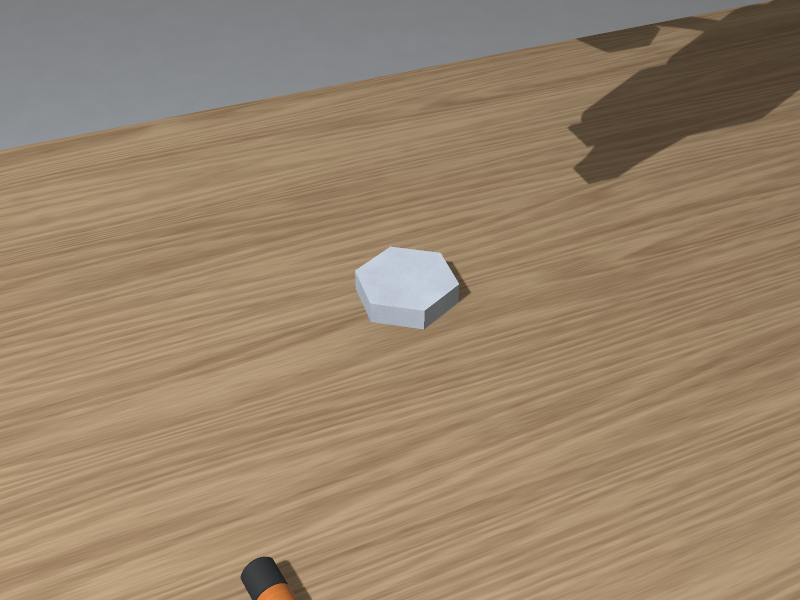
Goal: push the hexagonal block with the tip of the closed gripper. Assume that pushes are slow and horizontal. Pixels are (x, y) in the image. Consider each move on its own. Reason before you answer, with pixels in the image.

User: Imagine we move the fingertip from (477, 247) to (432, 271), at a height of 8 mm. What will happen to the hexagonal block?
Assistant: Center of mass: (406, 286)
The line of the push goes through the center of mass.
That leaves almost no lever to turn it.
Answer: It slides along with almost no turn.

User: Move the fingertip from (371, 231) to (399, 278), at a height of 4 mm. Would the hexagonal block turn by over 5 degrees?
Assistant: Center of mass: (406, 286)
The line of the push goes through the center of mass.
That leaves almost no lever to turn it.
Answer: No
